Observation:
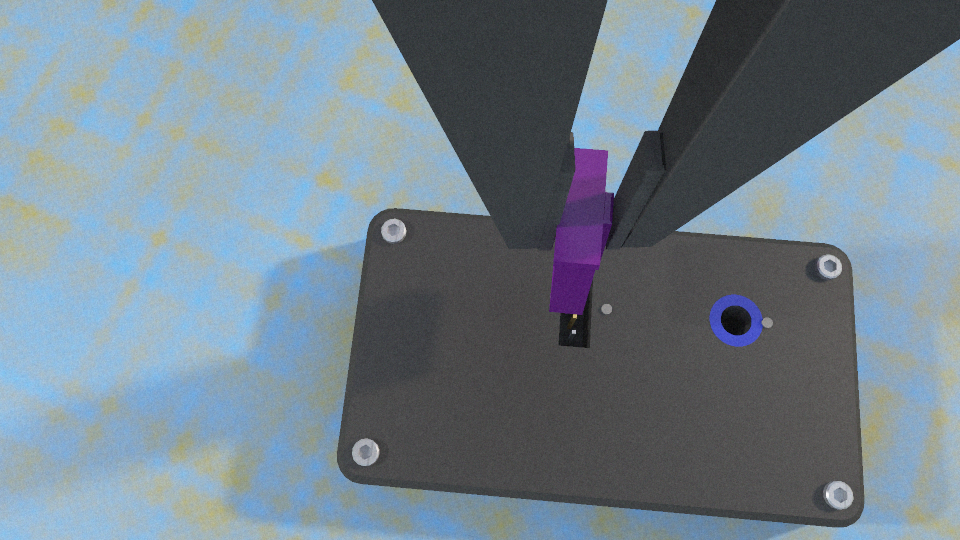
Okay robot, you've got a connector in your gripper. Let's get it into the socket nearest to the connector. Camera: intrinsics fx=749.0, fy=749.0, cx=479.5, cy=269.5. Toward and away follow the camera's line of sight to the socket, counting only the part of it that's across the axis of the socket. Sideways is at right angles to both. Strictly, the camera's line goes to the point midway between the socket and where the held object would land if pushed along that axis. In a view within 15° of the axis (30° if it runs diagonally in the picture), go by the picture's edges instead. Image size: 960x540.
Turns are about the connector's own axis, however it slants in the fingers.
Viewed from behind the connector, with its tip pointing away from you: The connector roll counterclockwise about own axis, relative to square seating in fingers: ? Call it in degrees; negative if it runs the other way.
-7
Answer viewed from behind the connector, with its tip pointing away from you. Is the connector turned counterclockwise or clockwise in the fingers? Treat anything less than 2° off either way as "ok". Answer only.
clockwise
